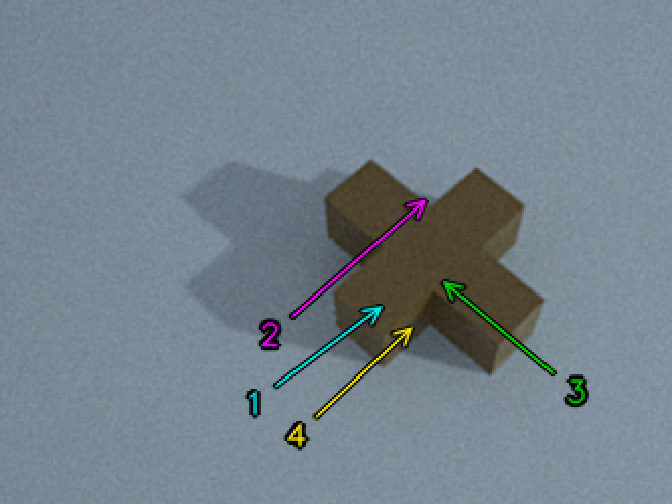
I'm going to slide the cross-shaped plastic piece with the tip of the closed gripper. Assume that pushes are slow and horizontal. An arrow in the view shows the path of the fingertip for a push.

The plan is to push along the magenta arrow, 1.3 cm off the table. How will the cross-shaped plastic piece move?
It slides, and turns clockwise by about 30° (seen from above).
